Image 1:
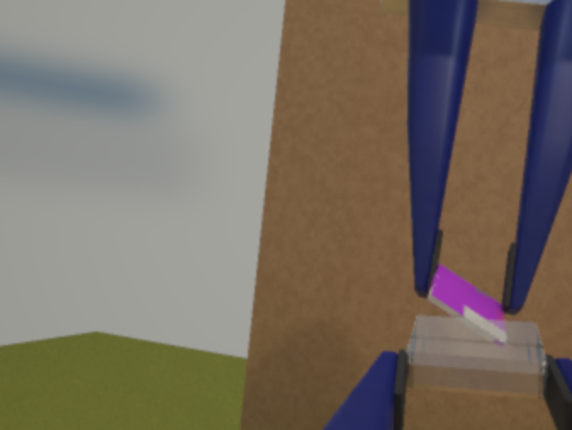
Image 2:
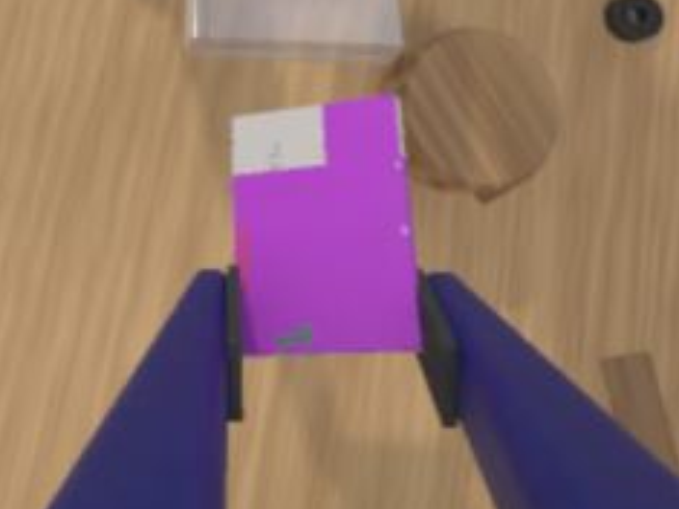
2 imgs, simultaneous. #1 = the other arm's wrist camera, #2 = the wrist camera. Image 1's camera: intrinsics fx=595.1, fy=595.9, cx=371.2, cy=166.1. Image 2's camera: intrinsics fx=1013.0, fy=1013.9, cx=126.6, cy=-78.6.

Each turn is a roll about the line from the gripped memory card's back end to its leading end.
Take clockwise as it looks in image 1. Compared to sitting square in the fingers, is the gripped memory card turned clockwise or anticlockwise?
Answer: Clockwise

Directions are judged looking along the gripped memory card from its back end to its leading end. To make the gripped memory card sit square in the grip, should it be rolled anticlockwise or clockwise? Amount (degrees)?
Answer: 24° clockwise

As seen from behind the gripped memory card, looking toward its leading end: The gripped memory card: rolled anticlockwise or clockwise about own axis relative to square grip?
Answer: Anticlockwise
